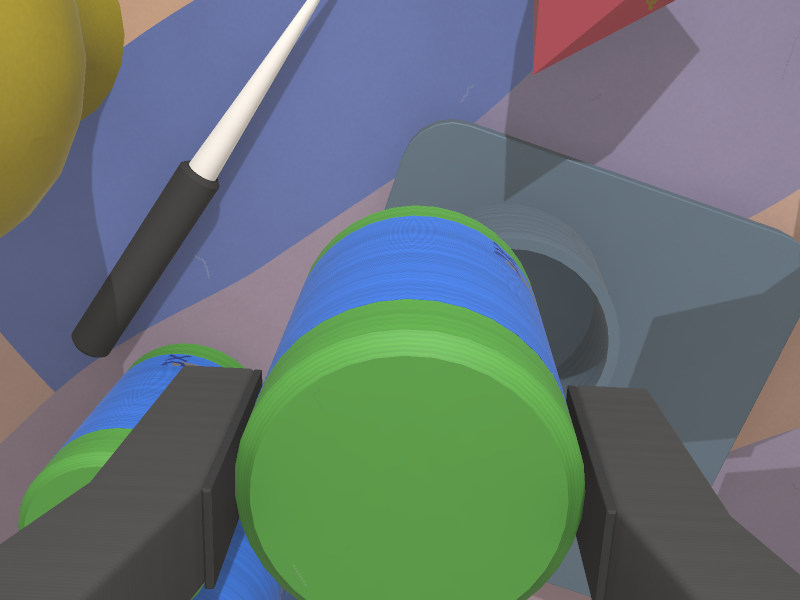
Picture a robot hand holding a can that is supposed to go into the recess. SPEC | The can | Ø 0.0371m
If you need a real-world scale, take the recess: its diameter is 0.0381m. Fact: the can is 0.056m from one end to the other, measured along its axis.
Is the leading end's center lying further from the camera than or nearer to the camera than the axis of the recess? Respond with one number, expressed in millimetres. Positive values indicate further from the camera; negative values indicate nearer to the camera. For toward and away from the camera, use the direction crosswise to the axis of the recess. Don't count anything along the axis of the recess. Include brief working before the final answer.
Leading end at [417, 316], recess at [507, 344]
Gap along the axis ≈ 28.9 mm
Pushed straight in, it lands at [426, 262]
Its miss has a component of 80.1 px nearer to the camera
Scale that way ≈ 4.97 px/mm
Offset = 80.1 / 4.97 = 16.1 mm
Answer: -16.1
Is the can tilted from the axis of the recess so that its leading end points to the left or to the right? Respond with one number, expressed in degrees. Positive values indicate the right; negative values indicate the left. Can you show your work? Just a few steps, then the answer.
Leading end at [417, 316]
50 mm back along its center line: [409, 476]
If it were straight, that would be at [391, 476]
The difference has a component of 17.9 px to the right
At about 9.14 px/mm, that's 17.9 / 9.14 = 2.0 mm
Its rear end leans asin(2.0 / 50) = 2° that way, so its leading end points to the left
Answer: -2
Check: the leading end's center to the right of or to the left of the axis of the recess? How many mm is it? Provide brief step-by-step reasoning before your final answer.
Leading end at [417, 316], recess at [507, 344]
Gap along the axis ≈ 28.9 mm
Pushed straight in, it lands at [426, 262]
Its miss has a component of 83.4 px to the left
Scale that way ≈ 5.3 px/mm
Offset = 83.4 / 5.3 = 15.7 mm
Answer: Left, 15.7 mm
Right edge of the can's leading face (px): [521, 317]
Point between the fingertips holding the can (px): [412, 418]
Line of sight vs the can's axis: 20 deg
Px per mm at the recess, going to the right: 5.3
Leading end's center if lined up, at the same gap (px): [513, 411]
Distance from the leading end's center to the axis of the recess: 22.5 mm
